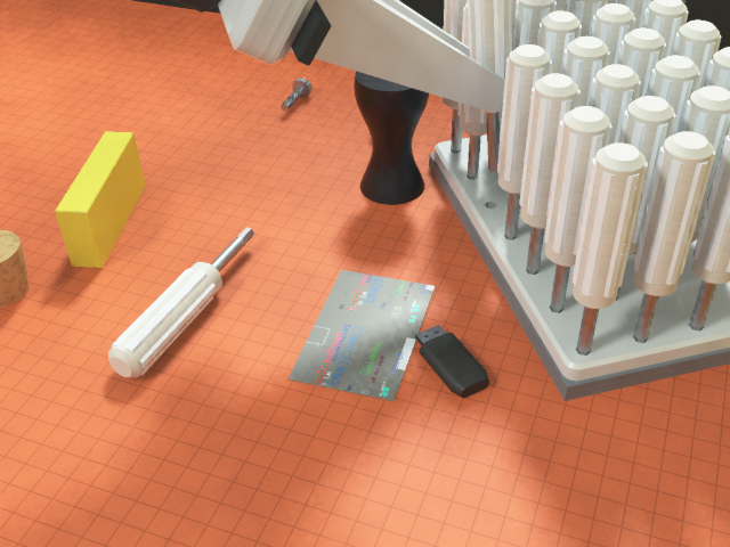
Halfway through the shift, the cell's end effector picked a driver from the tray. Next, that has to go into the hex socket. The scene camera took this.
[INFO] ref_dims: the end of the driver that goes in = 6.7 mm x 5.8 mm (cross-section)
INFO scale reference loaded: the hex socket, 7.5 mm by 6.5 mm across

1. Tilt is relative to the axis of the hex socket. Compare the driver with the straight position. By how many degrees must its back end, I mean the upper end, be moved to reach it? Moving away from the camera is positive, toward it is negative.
+2°
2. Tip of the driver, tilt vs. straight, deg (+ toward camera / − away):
-2°
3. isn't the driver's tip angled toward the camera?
no
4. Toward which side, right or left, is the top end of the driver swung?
left
